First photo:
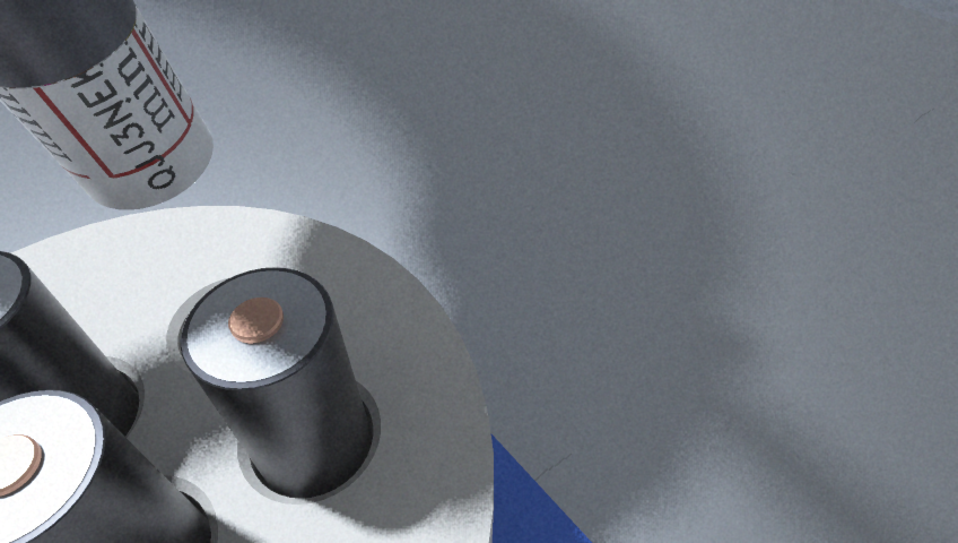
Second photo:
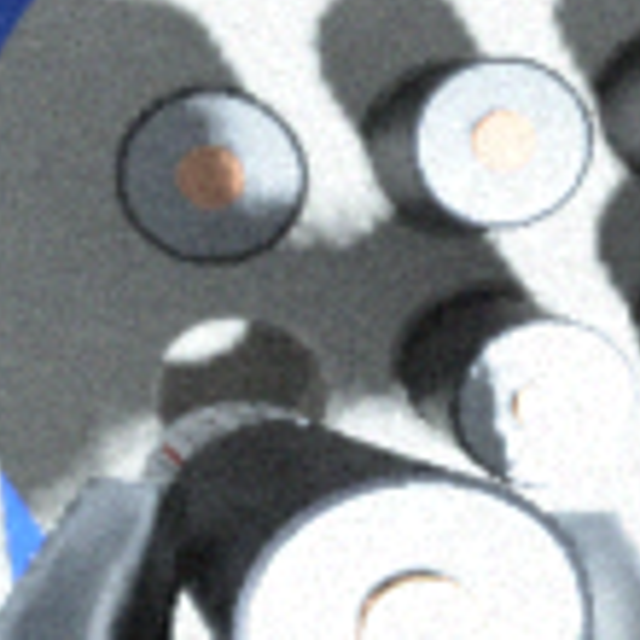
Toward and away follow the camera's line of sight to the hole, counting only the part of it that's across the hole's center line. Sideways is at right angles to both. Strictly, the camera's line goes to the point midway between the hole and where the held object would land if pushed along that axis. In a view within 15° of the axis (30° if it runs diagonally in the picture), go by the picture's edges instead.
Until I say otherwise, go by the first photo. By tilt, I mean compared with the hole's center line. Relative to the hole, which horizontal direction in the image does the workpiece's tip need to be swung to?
Left
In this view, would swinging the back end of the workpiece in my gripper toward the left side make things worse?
Yes
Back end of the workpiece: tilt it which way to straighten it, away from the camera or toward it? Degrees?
Away from the camera, 6°
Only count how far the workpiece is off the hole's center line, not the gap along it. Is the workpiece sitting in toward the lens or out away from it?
out
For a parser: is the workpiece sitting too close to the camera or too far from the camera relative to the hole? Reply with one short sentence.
It is too far from the camera.
